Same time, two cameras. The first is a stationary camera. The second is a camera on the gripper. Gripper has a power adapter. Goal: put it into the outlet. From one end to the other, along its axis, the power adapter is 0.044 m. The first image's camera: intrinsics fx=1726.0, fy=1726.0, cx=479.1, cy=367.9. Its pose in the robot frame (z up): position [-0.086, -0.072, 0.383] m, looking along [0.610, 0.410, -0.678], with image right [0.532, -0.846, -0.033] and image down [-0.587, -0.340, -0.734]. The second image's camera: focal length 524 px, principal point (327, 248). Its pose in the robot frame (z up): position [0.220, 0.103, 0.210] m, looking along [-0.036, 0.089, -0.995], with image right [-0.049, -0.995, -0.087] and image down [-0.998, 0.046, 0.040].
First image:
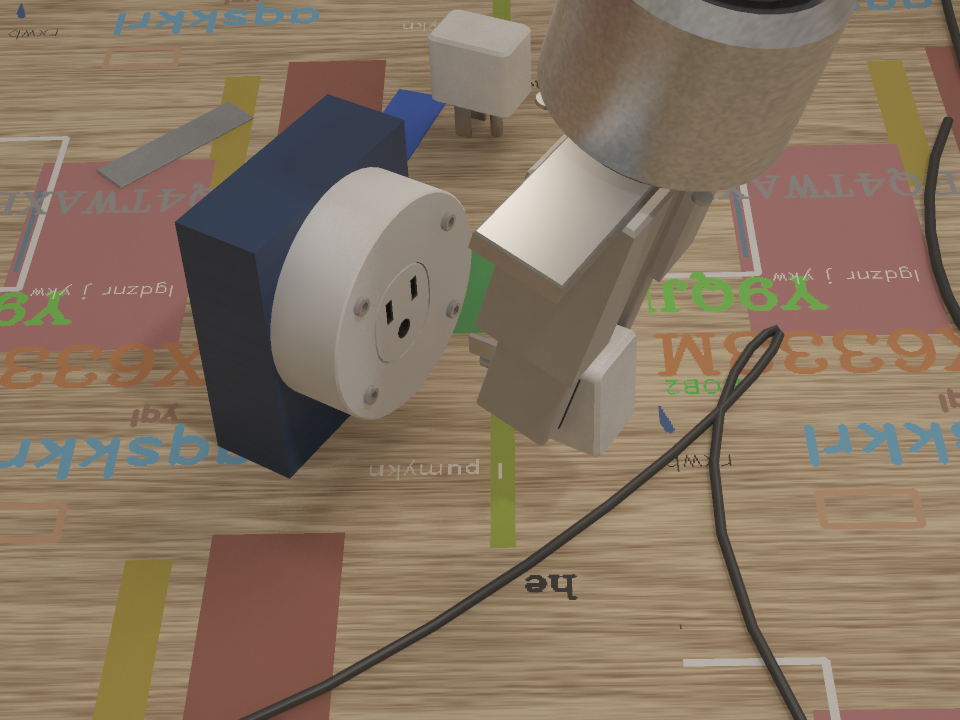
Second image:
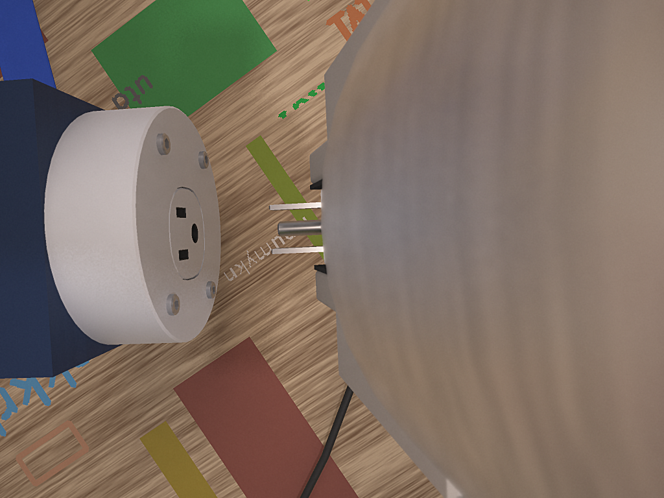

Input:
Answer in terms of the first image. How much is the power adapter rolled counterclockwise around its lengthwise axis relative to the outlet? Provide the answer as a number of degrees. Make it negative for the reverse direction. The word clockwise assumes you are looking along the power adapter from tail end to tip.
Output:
0

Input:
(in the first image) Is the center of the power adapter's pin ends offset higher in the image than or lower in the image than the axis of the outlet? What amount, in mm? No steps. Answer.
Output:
higher, 1 mm
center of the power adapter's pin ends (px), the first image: (482, 342)
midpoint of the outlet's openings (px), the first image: (402, 313)
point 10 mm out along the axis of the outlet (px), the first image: (431, 324)
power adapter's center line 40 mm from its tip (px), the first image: (604, 390)
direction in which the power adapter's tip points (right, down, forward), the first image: [-0.85, -0.34, 0.41]
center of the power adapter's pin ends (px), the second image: (275, 229)
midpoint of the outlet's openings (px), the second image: (188, 233)
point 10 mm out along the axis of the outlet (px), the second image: (219, 231)
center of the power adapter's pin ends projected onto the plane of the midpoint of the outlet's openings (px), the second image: (187, 233)
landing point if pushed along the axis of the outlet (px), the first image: (402, 311)

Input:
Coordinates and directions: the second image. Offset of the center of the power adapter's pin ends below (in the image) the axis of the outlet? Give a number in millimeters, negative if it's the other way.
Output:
0

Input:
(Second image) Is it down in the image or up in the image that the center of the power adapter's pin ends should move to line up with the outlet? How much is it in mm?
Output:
0 mm
